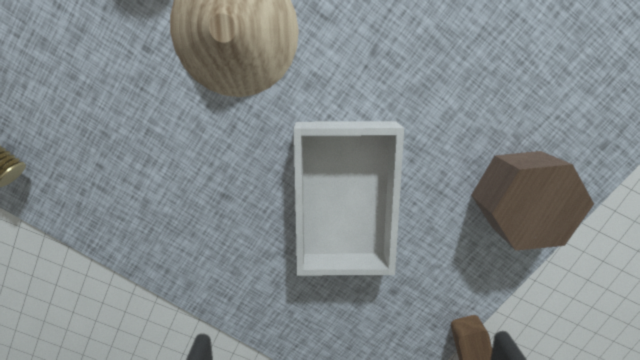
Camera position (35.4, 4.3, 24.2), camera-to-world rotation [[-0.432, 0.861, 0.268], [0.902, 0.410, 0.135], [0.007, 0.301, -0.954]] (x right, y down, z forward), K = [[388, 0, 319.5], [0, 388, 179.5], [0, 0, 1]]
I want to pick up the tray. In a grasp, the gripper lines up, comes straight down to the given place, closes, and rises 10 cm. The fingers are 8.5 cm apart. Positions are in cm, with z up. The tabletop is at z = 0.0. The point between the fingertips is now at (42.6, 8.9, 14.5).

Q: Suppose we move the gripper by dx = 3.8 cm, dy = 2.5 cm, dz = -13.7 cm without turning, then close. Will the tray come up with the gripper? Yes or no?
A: Yes

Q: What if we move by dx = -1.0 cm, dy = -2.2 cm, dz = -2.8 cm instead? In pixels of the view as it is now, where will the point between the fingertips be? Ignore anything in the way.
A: (304, 252)

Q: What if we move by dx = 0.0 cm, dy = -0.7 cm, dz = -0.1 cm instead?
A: (332, 339)

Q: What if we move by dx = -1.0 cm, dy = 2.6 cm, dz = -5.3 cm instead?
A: (405, 266)

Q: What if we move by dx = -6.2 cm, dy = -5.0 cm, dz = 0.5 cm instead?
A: (282, 88)

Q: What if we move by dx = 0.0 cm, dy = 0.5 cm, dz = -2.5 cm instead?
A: (358, 305)

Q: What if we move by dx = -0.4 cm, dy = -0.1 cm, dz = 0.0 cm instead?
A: (355, 339)
